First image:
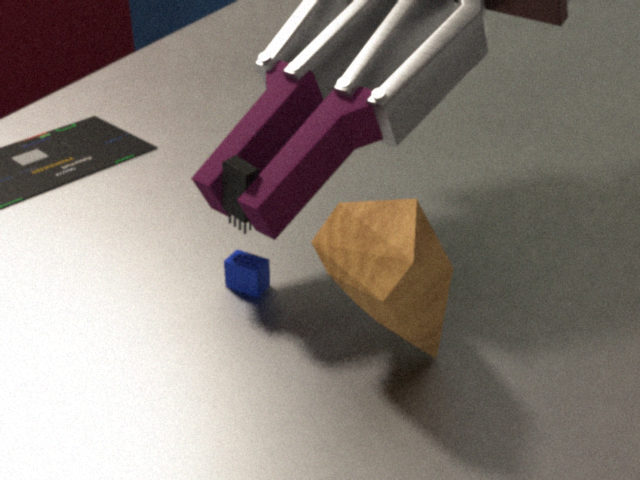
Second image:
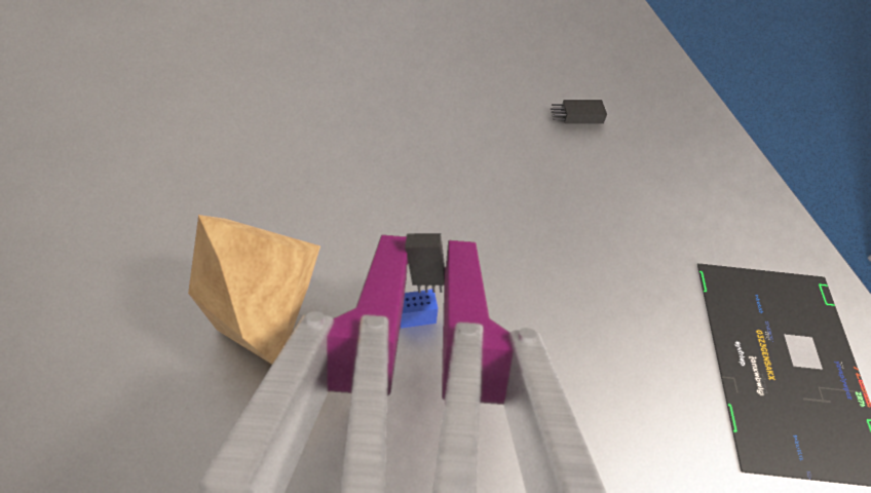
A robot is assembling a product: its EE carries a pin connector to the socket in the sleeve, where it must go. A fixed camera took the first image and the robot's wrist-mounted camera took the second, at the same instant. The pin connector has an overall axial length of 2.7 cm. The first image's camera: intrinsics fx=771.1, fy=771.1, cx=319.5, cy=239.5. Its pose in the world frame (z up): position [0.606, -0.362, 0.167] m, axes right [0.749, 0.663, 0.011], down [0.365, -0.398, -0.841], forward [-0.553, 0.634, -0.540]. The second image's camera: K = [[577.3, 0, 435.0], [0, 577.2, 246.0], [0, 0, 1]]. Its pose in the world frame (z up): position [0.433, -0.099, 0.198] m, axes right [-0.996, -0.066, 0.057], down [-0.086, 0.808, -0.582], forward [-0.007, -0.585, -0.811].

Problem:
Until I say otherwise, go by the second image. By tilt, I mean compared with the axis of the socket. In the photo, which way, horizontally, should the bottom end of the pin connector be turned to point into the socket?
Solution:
Left

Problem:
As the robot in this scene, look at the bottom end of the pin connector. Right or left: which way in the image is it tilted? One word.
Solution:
right

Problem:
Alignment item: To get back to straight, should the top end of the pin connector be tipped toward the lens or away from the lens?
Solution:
The top end should be tipped 4.1° toward the lens.

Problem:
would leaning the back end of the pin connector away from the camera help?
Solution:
no

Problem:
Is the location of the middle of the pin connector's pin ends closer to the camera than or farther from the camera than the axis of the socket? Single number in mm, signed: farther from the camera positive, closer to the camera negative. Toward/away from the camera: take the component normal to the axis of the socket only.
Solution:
-1.6

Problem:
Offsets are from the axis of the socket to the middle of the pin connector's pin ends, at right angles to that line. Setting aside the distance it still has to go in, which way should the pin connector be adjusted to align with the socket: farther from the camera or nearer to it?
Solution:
Farther

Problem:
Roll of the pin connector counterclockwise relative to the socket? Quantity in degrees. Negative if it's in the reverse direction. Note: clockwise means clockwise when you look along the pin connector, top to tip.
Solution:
-13.6

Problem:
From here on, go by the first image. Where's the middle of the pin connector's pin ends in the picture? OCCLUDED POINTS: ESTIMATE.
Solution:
(240, 226)

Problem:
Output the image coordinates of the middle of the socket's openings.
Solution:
(246, 260)

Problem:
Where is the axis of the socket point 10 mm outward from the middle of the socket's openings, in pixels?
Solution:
(245, 236)

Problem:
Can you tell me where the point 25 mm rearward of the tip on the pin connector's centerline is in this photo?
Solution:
(240, 169)

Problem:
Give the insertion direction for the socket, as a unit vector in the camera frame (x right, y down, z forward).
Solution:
[-0.01, 0.84, 0.54]

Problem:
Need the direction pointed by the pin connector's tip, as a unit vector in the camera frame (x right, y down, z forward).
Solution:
[-0.07, 0.75, 0.66]

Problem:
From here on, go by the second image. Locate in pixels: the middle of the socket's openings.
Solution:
(417, 301)

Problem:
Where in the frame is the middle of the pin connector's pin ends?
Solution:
(430, 288)

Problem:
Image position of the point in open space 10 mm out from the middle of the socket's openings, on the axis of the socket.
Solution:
(418, 286)

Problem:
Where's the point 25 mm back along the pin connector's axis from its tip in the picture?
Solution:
(423, 243)

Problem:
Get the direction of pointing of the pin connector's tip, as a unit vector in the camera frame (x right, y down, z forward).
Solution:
[0.08, 0.64, 0.76]

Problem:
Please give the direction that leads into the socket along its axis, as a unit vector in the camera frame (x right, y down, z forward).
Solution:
[-0.06, 0.58, 0.81]

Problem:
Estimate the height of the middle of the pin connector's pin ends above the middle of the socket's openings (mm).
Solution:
11.8 mm

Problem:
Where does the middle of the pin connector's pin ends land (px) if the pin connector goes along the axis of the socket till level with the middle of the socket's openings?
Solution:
(429, 305)

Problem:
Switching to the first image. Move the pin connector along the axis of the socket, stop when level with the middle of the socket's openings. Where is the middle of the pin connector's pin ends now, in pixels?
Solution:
(241, 253)

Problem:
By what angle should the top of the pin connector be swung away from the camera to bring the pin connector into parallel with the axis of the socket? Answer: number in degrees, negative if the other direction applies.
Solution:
+8.9

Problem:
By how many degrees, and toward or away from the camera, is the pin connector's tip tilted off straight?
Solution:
8.9 degrees, away from the camera.
